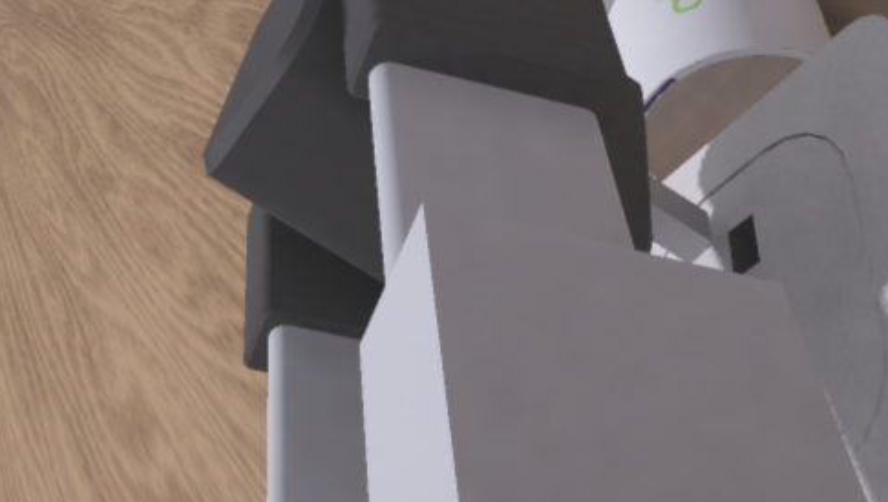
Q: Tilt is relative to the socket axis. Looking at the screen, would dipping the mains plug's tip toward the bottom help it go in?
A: No
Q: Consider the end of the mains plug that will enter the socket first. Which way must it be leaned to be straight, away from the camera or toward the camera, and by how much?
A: Away from the camera, 9.6°
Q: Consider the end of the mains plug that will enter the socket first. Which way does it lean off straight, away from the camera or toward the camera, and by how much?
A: Toward the camera, 9.6°
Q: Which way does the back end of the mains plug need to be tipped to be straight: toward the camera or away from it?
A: The back end needs to be tipped toward the camera.
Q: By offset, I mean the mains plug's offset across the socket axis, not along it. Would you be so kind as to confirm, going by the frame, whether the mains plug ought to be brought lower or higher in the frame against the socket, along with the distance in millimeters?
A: Lower, 1.6 mm
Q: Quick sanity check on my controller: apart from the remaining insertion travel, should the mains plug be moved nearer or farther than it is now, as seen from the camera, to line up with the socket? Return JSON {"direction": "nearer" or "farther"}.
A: {"direction": "nearer"}
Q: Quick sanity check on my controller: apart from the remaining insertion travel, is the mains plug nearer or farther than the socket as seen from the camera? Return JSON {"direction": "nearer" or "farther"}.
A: {"direction": "farther"}
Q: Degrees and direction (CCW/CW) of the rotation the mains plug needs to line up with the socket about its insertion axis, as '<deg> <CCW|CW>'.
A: 14.7 CW
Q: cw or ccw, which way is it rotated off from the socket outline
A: ccw
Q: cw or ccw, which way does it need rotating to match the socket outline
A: cw
